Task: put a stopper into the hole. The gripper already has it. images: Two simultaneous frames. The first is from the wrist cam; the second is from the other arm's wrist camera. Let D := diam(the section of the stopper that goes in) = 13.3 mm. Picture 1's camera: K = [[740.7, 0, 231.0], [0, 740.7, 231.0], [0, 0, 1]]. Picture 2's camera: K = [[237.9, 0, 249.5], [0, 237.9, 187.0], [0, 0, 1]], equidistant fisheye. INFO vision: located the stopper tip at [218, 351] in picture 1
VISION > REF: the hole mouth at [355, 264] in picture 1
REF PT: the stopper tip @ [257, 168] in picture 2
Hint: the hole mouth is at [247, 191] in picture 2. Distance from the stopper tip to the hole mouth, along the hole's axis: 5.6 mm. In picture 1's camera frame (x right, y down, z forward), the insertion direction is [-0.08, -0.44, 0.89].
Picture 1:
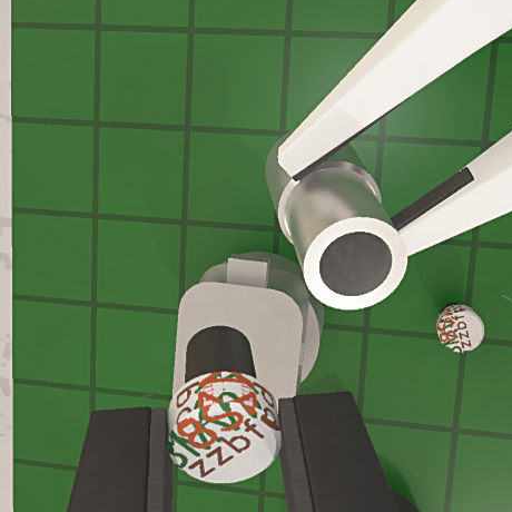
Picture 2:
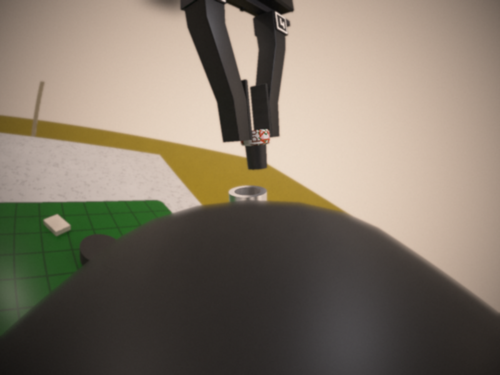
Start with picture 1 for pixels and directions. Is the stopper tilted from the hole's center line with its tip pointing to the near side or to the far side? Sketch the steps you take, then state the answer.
If it were straight, the stopper would be seen about 36° from end-on
It's seen about 41° from end-on
Its back end leans 41 - 36 = 5° to the far side, so its tip points to the near side
So: Near side
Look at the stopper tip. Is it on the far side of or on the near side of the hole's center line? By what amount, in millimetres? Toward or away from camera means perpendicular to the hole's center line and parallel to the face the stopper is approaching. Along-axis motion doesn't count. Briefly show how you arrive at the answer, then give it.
Picture 1: tip at [218, 351], hole at [355, 264]
Picture 2: tip at [257, 168], hole at [247, 191]
Let g be the gap along the axis, d the offset away from picture 1's camera, and s the offset to the right in picture 1
s ≈ -29.5 mm
In picture 1 it looks 4.3 mm out along the axis: 0.53 g + 0.83 d + 0.16 s = 4.3
In picture 2 it looks 14.4 mm out along the axis: 0.95 g + 0.14 d - 0.27 s = 14.4
Solving: g = 5.7 mm, d = 7.2 mm
So: Far side, 7.2 mm
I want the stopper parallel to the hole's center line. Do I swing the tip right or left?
Left
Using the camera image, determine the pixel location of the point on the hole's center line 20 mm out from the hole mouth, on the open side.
[382, 322]
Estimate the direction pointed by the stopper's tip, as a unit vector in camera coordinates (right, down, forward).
[-0.06, -0.52, 0.85]
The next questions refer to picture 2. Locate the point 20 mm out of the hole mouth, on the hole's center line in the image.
[246, 153]
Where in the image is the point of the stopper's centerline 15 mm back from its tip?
[255, 144]
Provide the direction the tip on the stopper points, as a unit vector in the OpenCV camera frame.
[0.09, 0.97, 0.22]
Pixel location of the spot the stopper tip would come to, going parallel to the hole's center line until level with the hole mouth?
[257, 176]
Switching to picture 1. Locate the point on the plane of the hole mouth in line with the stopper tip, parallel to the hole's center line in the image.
[216, 334]
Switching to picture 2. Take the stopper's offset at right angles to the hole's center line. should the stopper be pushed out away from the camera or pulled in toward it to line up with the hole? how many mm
pulled in toward the camera, 29.8 mm
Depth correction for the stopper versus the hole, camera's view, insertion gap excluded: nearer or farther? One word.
nearer
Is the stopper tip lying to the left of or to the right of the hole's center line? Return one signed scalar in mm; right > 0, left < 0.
+6.0
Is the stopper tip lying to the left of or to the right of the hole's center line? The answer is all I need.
Right
